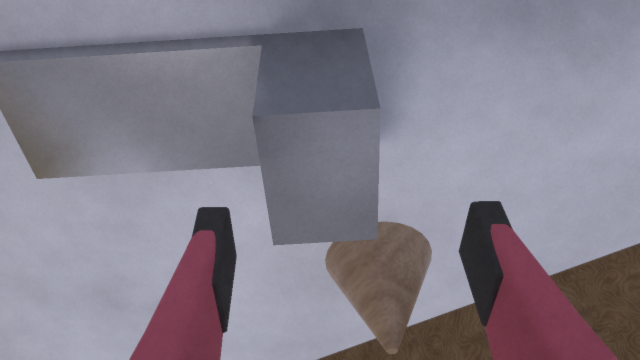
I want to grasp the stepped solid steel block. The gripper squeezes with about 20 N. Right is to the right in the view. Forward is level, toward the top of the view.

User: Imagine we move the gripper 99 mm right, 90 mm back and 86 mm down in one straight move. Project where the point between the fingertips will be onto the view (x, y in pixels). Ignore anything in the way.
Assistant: (525, 230)

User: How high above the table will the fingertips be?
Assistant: 4 mm

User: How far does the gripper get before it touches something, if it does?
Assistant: About 61 mm

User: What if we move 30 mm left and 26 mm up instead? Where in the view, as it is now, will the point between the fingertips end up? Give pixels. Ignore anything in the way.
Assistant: (224, 315)

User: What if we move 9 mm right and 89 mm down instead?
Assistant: (356, 69)

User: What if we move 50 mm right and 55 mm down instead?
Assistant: (480, 115)
